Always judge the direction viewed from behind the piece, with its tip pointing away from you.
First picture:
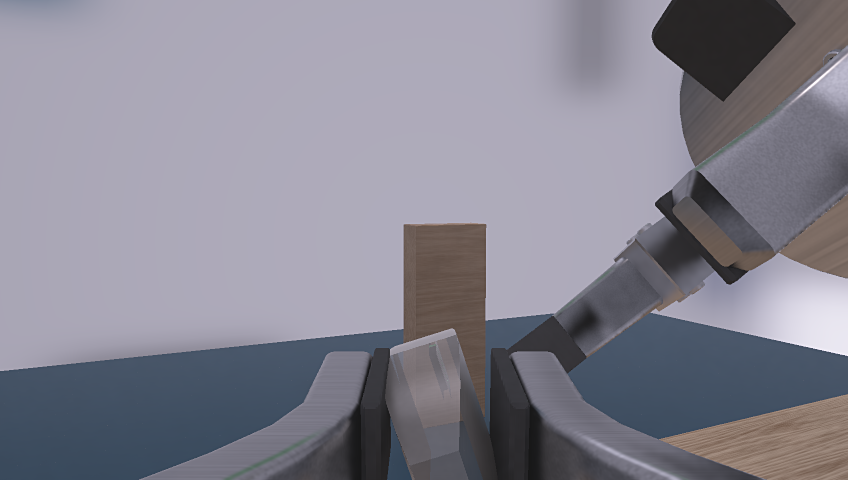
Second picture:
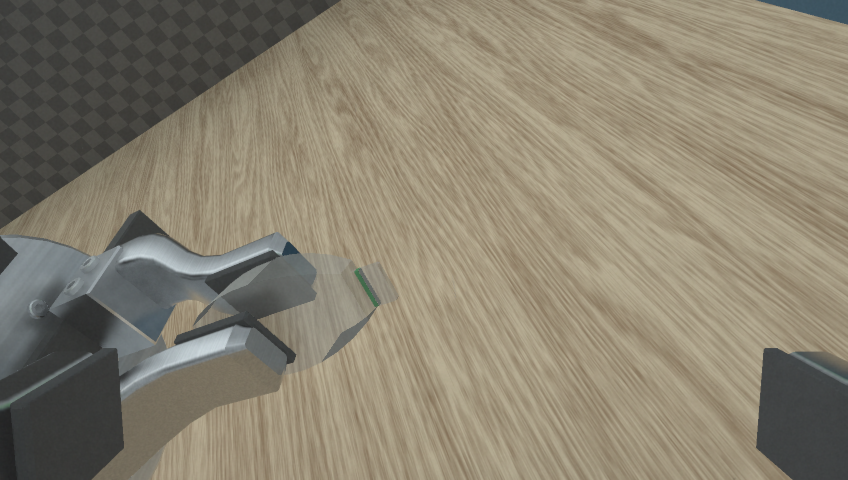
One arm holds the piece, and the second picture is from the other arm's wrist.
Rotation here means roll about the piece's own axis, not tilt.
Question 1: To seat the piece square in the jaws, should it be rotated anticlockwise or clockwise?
Clockwise
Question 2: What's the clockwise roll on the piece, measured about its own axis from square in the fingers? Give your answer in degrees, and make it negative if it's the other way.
-18
